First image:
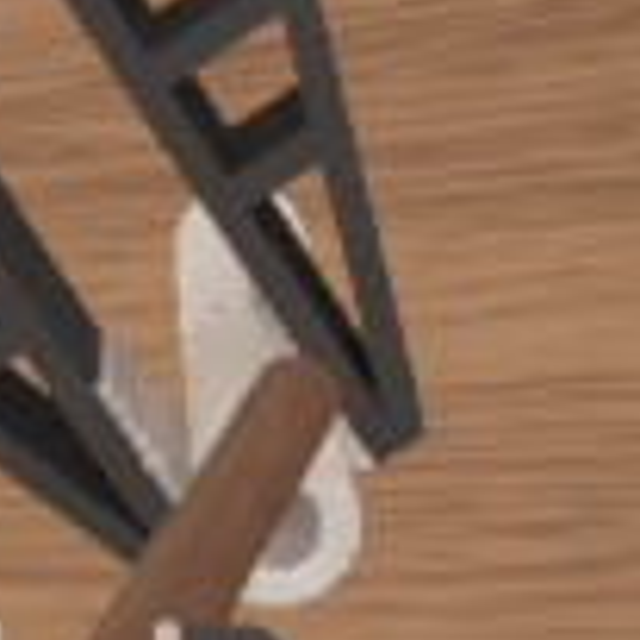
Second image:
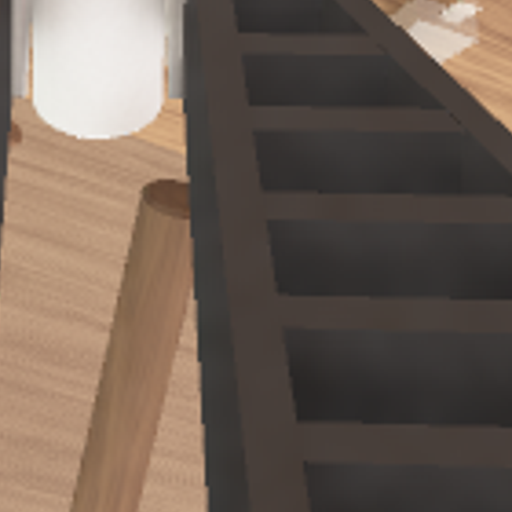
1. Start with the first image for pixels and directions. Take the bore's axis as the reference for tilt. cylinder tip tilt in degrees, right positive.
13

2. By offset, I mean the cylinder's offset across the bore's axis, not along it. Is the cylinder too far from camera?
No

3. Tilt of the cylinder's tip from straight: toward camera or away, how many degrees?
Away, 5°

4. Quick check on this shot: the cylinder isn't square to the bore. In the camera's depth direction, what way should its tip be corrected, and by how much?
Toward the camera, 5°

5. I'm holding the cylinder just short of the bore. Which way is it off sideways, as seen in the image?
Right.

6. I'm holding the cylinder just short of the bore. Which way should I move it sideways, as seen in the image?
Left.
